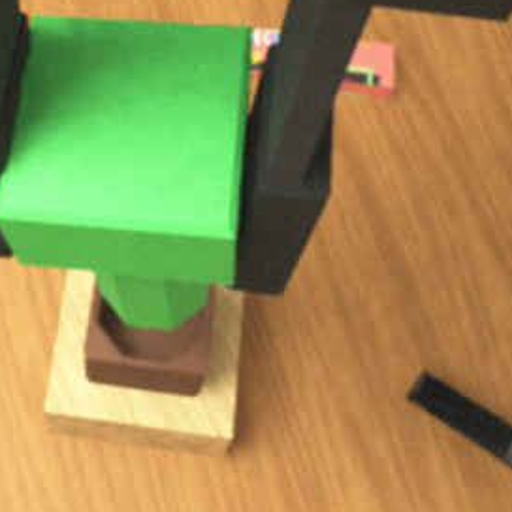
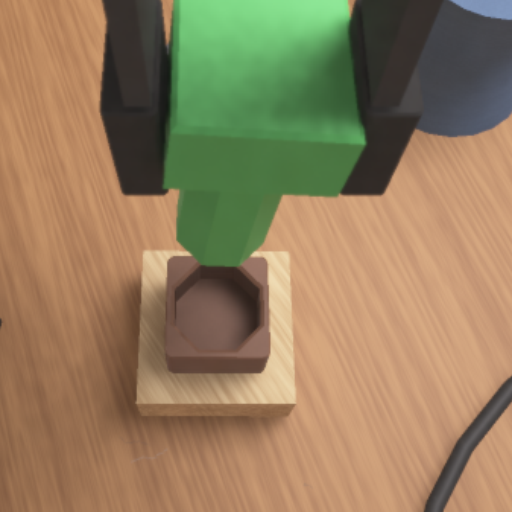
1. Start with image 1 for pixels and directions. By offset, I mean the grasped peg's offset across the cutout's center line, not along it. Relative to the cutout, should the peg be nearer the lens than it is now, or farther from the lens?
Farther
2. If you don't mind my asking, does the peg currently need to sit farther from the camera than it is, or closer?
farther
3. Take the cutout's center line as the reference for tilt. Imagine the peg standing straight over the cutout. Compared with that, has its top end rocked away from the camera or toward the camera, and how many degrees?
Toward the camera, 3.9 degrees.
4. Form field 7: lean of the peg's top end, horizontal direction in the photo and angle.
Left, 5.6°
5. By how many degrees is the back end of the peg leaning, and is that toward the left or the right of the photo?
5.6°, toward the left.
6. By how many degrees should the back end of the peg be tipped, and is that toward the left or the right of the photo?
5.6°, toward the right.
